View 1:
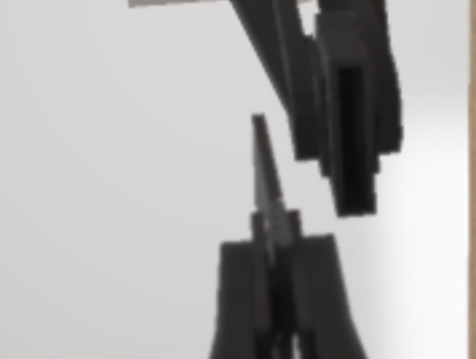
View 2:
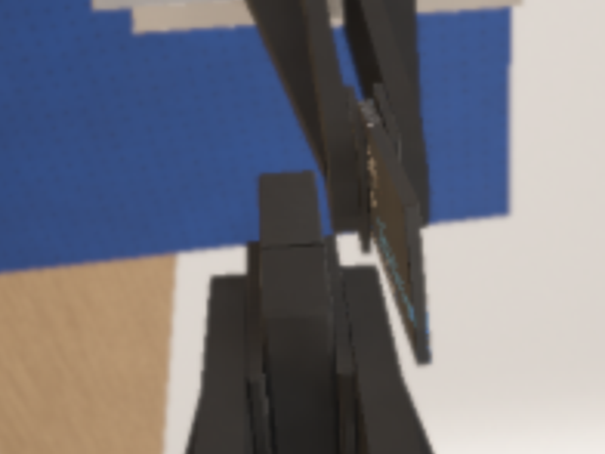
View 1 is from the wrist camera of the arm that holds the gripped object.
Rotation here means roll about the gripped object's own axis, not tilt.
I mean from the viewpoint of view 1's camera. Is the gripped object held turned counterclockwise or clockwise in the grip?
clockwise
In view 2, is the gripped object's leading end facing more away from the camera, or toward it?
toward
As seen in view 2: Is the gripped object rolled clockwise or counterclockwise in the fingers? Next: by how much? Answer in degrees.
counterclockwise, 3 degrees
